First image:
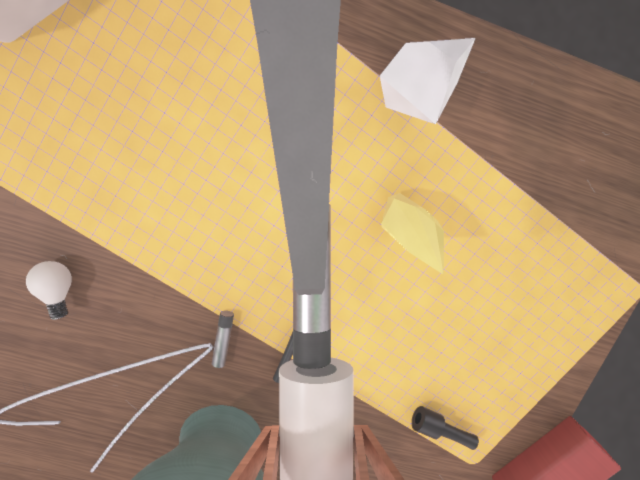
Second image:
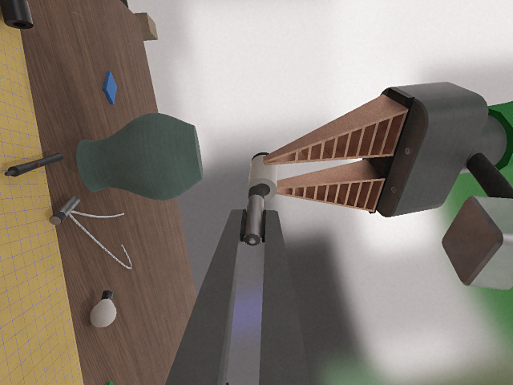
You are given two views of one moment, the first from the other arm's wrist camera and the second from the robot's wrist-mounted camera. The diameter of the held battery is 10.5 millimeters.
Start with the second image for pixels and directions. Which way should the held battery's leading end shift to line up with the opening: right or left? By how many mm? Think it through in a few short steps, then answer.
Tip at (256, 191), opening at (262, 189)
Gap along the axis ≈ 0.4 mm
Pushed straight in, it lands at (256, 191)
Its miss has a component of 5.4 px left
Scale that way ≈ 1.47 px/mm
Offset = 5.4 / 1.47 = 3.7 mm
Answer: 3.7 mm right
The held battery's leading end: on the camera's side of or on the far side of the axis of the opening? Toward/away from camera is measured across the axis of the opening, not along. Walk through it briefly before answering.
The second image: tip at (256, 191), opening at (262, 189)
The first image: tip at (312, 362), opening at (316, 369)
Let g be the gap along the axis, d the offset away from the second image's camera, and s the offset to the right in the second image
s ≈ -3.7 mm
In the second image it looks 1.3 mm out along the axis: 0.62 g + 0.79 d + 0.01 s = 1.3
In the first image it looks 1.7 mm out along the axis: 0.94 g + 0.02 d - 0.35 s = 1.7
Solving: g = 0.4 mm, d = 1.4 mm
Answer: Far side
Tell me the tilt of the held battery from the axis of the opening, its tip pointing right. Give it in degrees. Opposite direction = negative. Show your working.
Tip at (256, 191)
30 mm back along its center line: (253, 222)
If it were straight, that would be at (253, 222)
The difference has a component of 0.0 px left
At about 1.67 px/mm, that's 0.0 / 1.67 = 0.0 mm
Its tail end leans asin(0.0 / 30) = 0° that way
Answer: 0
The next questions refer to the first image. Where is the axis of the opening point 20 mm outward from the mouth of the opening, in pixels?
(316, 295)
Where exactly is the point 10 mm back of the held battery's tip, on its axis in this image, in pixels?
(311, 327)
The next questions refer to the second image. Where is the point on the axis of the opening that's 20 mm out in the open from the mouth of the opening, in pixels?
(260, 209)
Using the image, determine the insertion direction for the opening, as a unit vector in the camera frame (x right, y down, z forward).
[0.05, -0.62, 0.78]
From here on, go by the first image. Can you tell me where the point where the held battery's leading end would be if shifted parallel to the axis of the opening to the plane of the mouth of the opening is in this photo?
(312, 363)
